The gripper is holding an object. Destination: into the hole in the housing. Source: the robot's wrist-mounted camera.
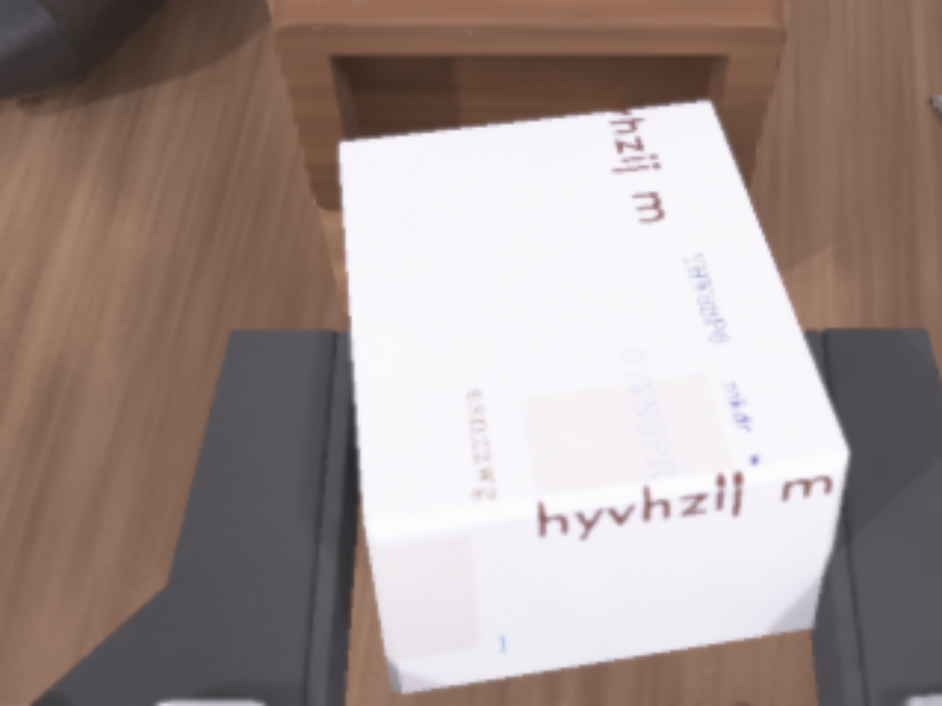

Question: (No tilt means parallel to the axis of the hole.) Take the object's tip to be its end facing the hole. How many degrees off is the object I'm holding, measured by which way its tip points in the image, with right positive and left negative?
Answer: -9°
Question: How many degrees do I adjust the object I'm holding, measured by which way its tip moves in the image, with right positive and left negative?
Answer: 9°
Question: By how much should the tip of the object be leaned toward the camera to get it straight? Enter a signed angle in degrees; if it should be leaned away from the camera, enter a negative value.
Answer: 18°
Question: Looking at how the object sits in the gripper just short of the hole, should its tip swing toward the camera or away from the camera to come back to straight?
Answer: Its tip should swing 18° toward the camera.
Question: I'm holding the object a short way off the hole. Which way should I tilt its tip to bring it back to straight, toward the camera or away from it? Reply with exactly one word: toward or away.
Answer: toward
